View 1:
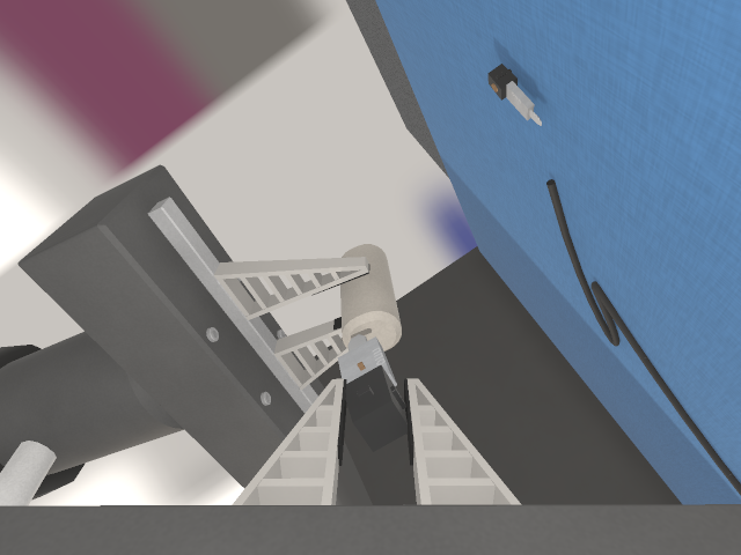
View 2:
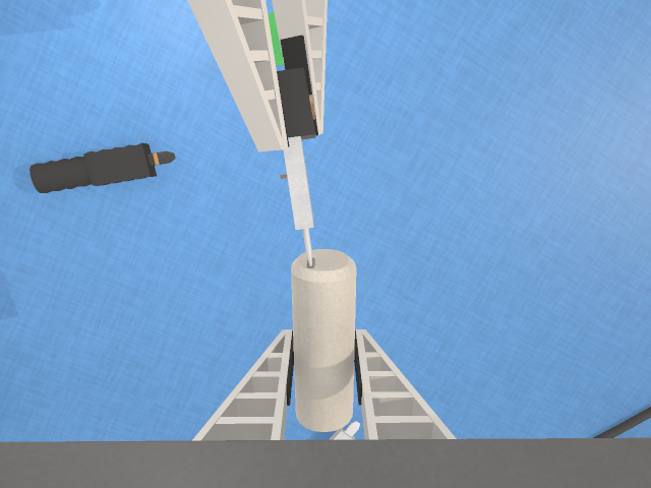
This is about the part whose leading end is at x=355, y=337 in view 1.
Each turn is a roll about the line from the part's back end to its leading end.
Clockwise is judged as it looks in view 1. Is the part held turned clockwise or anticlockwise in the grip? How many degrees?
28° anticlockwise

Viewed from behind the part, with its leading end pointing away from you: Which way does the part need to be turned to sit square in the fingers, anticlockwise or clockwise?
Clockwise
